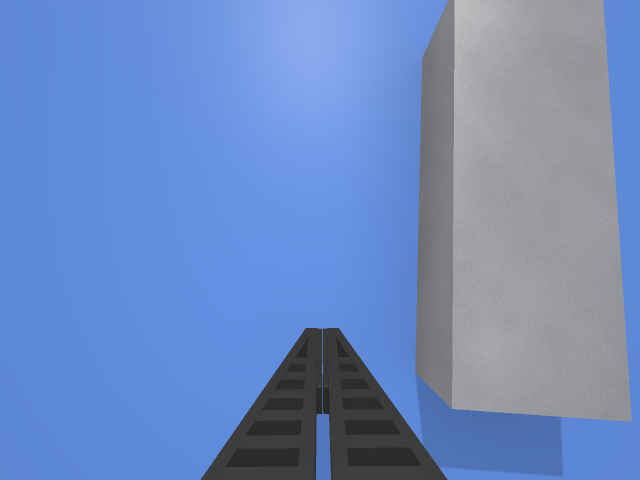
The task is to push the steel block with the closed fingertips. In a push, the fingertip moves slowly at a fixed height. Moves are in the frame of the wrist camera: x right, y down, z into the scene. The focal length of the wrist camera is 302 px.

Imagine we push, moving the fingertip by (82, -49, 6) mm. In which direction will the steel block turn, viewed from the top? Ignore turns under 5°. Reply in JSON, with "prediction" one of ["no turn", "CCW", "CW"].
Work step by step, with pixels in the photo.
The push goes from (322, 339) to (532, 207).
In the photo, it goes mostly right.
The center of mass is at (502, 196). Projected to the push's height, it's at (506, 194).
The push's line passes below the center of mass.
Pushing right, below the center of mass, turns it counterclockwise.
Answer: {"prediction": "CCW"}

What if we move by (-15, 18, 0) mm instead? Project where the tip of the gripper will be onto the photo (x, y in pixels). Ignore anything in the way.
(282, 389)

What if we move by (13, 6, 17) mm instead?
(353, 340)
